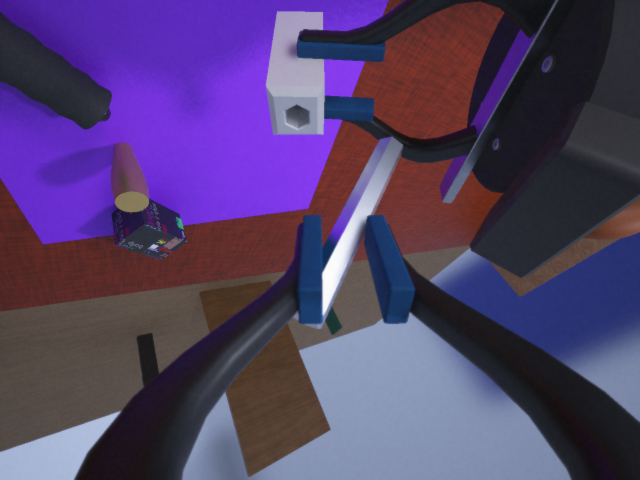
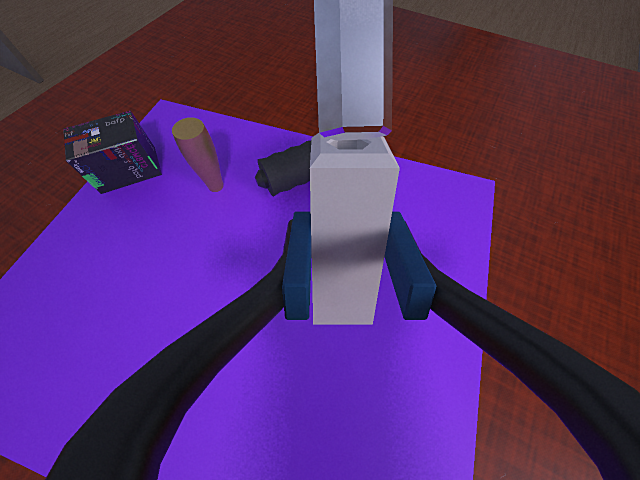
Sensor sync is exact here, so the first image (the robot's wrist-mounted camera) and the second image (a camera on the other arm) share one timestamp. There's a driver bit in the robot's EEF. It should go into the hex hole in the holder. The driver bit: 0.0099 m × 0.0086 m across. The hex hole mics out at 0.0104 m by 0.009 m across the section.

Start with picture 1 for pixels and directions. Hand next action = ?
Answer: Swing the driver bit's back end 26° to the right, pivoting on its tip. Roll it 5° clockwise, as seen from its back end. Shift the driver bit 33.8 mm to the left and 7.1 mm toward the viewer. Then guide it straight in.
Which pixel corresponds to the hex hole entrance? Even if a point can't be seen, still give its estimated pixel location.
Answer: [297, 117]
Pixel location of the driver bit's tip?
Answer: [391, 146]
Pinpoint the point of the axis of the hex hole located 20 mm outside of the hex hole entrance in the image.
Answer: [295, 154]
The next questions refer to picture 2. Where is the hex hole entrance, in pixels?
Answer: [349, 142]
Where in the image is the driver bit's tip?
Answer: [355, 136]
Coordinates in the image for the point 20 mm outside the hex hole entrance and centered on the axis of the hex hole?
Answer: [354, 47]
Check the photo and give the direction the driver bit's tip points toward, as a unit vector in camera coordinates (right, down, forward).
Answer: [0.04, 0.98, 0.20]
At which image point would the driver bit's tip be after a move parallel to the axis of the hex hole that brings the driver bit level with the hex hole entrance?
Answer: [350, 216]
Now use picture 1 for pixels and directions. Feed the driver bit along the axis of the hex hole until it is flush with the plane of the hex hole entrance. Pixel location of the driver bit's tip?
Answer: [386, 123]
